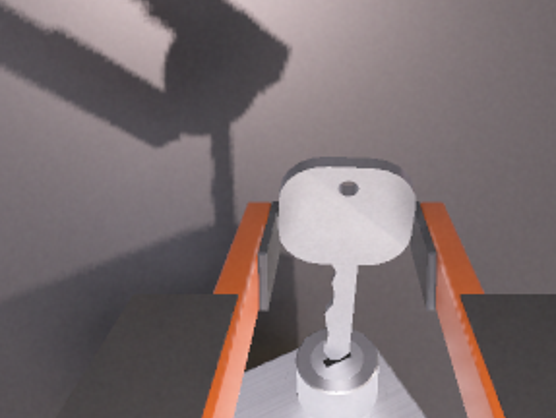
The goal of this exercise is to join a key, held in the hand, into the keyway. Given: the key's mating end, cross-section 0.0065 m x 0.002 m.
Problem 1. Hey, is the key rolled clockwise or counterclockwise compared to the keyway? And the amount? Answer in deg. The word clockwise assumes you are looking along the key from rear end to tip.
28.8 deg clockwise

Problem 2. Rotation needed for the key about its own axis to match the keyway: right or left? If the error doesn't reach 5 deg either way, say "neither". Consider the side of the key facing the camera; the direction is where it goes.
Right

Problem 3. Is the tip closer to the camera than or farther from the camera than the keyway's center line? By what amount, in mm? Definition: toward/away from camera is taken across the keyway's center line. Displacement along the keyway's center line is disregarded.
0.4 mm farther

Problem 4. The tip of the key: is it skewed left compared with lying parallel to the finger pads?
Yes

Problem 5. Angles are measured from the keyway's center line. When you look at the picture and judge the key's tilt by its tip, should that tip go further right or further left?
The tip should go further right.
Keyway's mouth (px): [337, 358]
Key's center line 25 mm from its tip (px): [340, 286]
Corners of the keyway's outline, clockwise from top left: [322, 360], [347, 349], [352, 356], [326, 367]
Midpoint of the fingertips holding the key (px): [345, 224]

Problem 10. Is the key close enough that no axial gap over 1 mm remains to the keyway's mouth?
Yes
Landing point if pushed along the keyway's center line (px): [334, 357]
